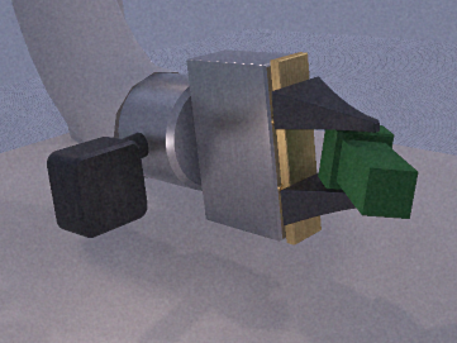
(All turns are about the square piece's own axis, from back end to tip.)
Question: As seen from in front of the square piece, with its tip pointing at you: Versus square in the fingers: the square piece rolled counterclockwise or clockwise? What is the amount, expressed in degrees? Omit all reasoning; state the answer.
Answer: clockwise, 13 deg

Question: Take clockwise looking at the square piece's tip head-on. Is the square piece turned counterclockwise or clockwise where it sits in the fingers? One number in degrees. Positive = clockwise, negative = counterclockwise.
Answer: 13

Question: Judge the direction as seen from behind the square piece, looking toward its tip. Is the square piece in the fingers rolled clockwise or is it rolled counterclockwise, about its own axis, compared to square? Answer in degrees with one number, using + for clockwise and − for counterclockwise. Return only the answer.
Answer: -13
